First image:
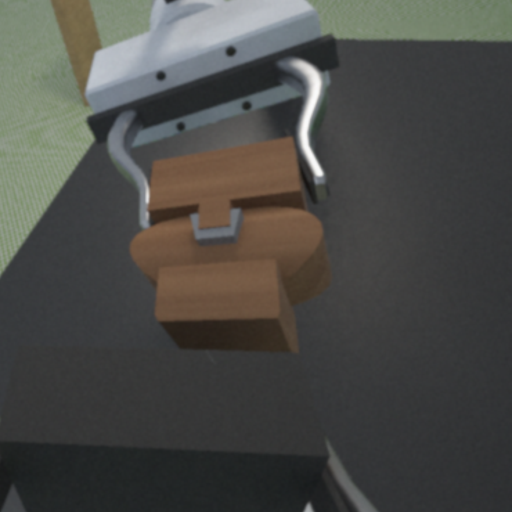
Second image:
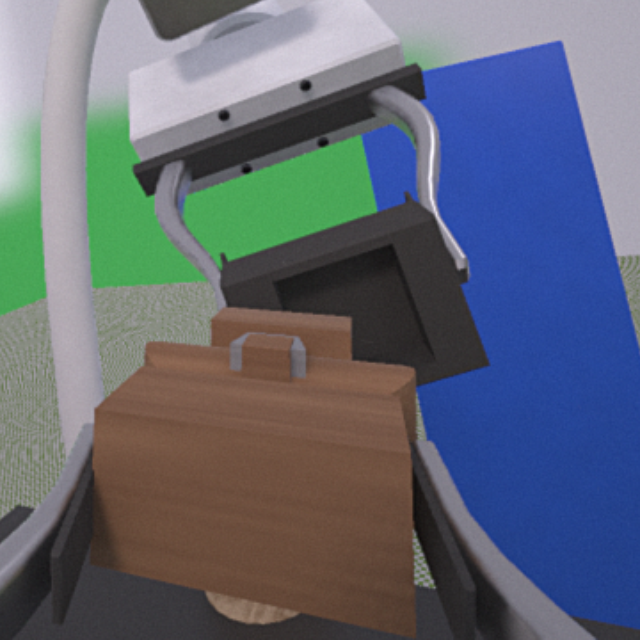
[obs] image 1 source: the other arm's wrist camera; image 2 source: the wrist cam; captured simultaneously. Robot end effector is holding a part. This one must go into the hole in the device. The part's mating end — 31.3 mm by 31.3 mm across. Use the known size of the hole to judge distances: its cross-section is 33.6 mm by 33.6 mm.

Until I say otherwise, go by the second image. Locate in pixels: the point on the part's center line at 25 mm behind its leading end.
(272, 415)
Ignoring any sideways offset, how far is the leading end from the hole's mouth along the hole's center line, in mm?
15.0 mm
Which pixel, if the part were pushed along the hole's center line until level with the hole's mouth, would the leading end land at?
(282, 348)
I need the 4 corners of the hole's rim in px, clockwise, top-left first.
(272, 282), (392, 243), (436, 361), (315, 397)
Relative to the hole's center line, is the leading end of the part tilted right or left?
right
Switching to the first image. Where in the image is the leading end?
(229, 344)
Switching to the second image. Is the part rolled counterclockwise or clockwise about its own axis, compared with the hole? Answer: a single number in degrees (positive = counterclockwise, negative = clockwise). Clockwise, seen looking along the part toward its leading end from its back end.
-19.5
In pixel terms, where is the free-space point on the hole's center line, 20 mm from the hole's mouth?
(369, 356)
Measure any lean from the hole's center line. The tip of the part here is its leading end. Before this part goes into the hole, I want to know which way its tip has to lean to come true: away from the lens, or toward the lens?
Toward the lens
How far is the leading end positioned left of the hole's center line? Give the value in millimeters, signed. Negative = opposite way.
20.3
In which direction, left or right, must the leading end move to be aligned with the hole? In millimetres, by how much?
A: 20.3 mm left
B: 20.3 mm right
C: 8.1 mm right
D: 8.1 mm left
B
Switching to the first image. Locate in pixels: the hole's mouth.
(152, 395)
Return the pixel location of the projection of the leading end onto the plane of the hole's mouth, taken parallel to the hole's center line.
(238, 401)
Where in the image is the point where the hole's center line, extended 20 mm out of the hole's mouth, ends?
(152, 323)
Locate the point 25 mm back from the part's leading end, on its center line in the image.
(228, 261)
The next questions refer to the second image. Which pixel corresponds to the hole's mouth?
(353, 321)
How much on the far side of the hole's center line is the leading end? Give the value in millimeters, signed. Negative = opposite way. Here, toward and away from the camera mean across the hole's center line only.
3.0
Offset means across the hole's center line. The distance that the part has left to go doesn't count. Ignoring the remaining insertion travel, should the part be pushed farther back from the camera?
No.
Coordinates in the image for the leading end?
(286, 375)
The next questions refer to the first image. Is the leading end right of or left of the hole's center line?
right
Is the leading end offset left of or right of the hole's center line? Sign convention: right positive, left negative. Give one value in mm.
20.3
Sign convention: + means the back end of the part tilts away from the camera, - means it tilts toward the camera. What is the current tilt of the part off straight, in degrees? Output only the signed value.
-11.5
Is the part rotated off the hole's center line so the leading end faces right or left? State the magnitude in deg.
7.2 deg left
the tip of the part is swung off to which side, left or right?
left
